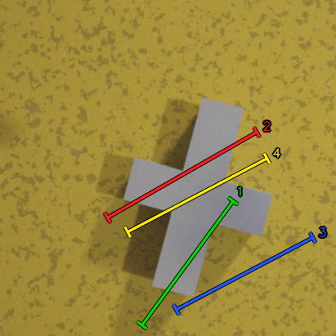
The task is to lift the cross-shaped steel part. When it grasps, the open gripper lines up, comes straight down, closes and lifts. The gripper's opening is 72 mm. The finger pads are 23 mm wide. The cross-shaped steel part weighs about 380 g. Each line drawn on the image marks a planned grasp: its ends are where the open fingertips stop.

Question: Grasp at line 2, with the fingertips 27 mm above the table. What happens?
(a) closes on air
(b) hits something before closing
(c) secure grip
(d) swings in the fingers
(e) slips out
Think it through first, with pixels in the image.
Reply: Open fingertips: [107, 217] and [256, 132]
Way in: clear.
Between the pads: nothing. They close 7 mm short of it.
Answer: a
